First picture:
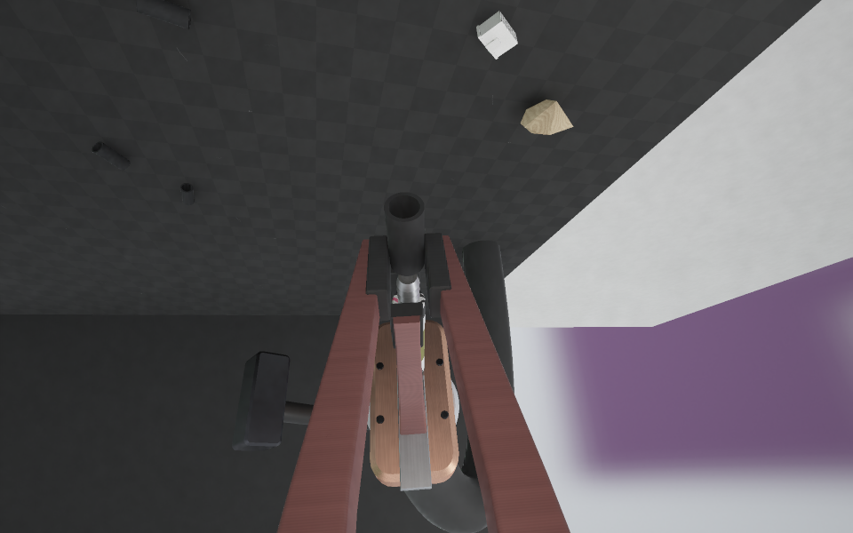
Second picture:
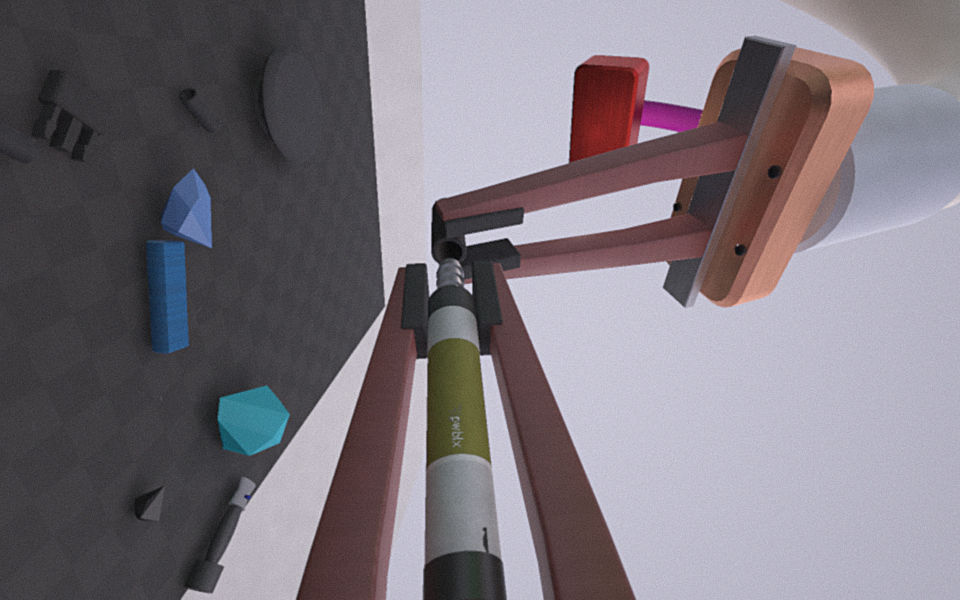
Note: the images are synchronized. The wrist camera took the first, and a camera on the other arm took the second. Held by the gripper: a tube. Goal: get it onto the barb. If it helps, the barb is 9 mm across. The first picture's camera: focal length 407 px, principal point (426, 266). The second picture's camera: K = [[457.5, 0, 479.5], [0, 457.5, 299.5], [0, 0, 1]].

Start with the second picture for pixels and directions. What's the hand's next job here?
It's lined up and straight, so guide it straight on.
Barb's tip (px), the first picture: (407, 276)
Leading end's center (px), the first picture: (407, 262)
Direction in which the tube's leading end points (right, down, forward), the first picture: [-0.01, 0.57, 0.82]
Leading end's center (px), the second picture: (448, 252)
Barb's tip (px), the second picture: (449, 267)
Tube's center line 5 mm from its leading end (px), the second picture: (448, 244)
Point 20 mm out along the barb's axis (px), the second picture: (448, 235)
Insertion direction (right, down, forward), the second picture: [0.08, 0.63, -0.77]
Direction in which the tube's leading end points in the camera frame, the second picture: [0.08, 0.64, -0.77]
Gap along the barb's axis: 9.0 mm
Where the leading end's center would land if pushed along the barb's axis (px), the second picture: (449, 267)
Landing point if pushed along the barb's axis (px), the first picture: (407, 276)
